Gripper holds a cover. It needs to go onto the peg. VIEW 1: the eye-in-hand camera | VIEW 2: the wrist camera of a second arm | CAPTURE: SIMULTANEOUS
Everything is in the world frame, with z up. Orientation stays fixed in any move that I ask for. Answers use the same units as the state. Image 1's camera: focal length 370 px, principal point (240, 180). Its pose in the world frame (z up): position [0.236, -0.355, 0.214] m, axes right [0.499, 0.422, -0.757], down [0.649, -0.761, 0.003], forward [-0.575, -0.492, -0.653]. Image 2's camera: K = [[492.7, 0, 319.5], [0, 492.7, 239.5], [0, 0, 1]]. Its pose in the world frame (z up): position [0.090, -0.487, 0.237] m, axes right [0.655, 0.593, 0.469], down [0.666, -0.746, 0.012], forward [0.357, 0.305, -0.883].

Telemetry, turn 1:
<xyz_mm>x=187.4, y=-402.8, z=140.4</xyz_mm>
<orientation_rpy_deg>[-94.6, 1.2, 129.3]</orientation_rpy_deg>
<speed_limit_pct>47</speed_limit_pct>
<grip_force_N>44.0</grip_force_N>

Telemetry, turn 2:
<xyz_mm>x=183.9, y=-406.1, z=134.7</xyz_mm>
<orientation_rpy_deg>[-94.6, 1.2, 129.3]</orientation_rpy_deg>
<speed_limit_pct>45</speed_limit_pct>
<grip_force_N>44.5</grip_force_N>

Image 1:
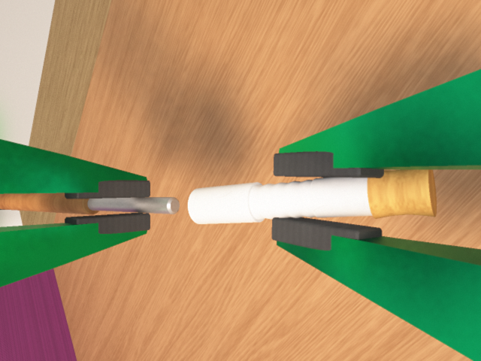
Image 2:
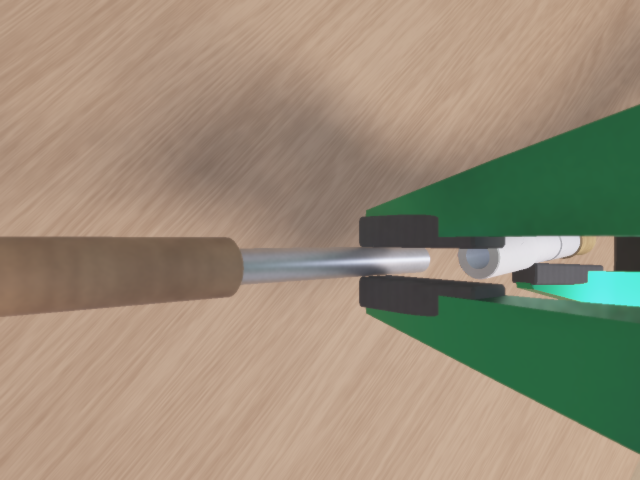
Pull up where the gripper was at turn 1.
x=187.4, y=-402.8, z=140.4
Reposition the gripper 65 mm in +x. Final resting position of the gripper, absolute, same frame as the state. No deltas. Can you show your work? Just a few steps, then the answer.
Now at x=183.9, y=-406.1, z=134.7
Move by x=65.0, y=0.0, z=0.0
x: 183.9 + 65.0 = 248.9
y: -406.1 + 0.0 = -406.1
z: 134.7 + 0.0 = 134.7
=> x=248.9, y=-406.1, z=134.7
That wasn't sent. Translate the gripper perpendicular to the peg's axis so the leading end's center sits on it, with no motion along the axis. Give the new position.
x=183.4, y=-407.2, z=129.8
